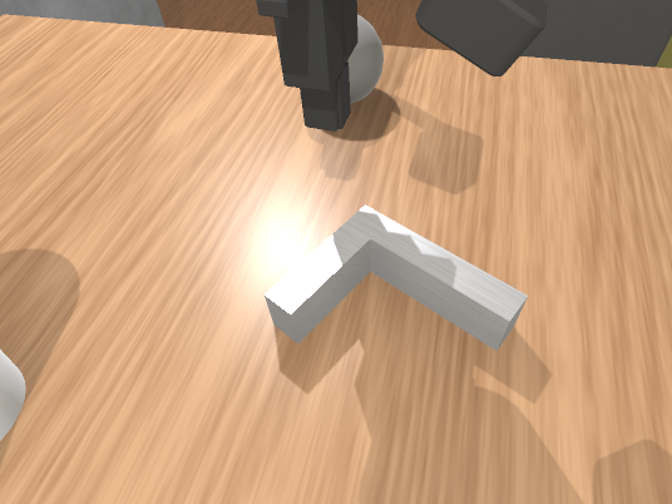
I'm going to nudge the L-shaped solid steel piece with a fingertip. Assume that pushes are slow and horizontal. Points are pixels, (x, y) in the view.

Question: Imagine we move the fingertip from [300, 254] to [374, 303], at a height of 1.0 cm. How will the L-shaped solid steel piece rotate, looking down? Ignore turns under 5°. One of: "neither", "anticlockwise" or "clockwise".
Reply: anticlockwise
